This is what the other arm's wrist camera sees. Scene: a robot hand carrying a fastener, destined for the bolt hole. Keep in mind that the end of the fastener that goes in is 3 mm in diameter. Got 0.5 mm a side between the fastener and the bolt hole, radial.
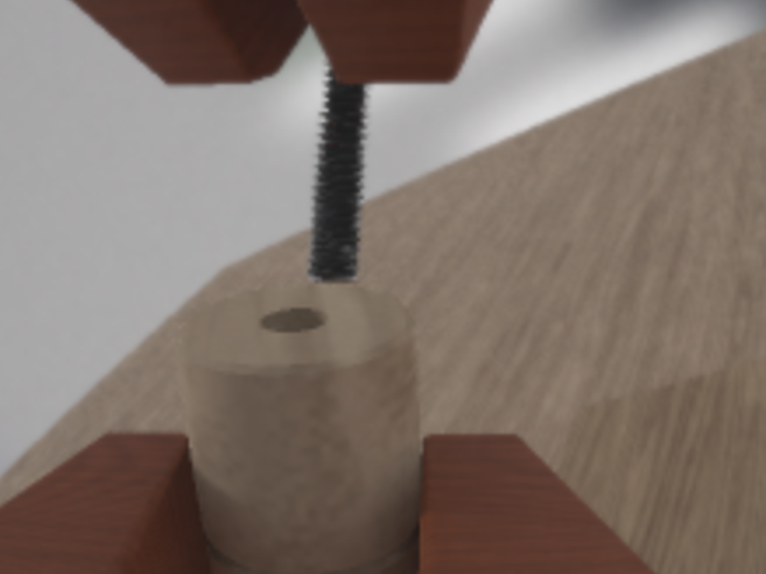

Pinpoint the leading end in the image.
(332, 278)

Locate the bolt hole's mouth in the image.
(294, 320)

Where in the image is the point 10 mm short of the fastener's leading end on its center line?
(345, 98)

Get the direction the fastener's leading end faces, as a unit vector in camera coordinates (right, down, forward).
[-0.09, 0.97, 0.24]

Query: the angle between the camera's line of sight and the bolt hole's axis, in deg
70 degrees

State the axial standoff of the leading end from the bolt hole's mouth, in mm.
2.9 mm

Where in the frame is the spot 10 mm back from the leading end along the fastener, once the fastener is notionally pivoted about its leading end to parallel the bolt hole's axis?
(322, 99)

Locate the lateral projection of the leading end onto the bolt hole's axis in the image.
(290, 272)

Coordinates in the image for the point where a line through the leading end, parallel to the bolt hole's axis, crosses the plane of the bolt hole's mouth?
(335, 326)

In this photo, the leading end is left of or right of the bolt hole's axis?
right

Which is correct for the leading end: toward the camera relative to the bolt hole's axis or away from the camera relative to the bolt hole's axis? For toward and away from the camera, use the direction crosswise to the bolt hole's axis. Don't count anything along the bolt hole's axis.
toward
